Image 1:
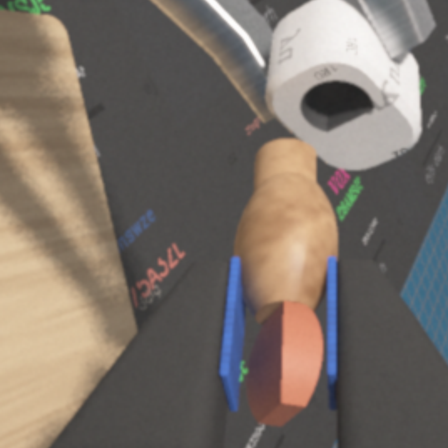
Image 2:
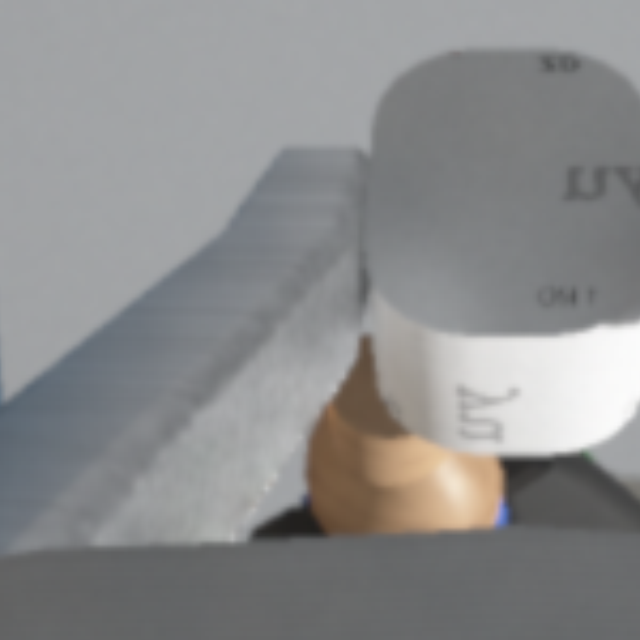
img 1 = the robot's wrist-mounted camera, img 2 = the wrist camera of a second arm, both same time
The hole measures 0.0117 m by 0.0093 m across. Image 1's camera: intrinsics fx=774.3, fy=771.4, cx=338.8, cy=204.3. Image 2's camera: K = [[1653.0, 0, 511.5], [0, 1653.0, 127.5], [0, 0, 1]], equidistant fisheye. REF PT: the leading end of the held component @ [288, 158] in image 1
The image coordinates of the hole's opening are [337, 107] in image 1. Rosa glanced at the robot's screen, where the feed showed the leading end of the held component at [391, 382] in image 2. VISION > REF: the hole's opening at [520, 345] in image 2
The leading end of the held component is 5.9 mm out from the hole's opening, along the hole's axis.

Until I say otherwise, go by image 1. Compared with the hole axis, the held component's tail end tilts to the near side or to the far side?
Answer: Far side
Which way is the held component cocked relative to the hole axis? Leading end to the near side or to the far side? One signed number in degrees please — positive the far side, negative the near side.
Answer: -4
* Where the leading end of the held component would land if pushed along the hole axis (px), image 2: [387, 339]
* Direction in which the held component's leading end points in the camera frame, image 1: [-0.02, -0.82, 0.57]
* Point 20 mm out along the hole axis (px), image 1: [332, 197]
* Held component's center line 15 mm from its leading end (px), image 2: [401, 465]
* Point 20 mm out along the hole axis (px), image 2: [519, 478]
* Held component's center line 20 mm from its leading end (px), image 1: [285, 257]
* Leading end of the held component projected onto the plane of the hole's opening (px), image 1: [290, 133]
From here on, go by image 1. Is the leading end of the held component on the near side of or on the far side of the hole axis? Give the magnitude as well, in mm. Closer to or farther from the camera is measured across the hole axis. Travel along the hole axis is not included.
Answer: Far side, 7.3 mm
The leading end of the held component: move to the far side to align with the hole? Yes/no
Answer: No
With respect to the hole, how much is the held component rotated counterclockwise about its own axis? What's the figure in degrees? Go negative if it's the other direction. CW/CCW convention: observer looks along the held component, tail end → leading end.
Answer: +29
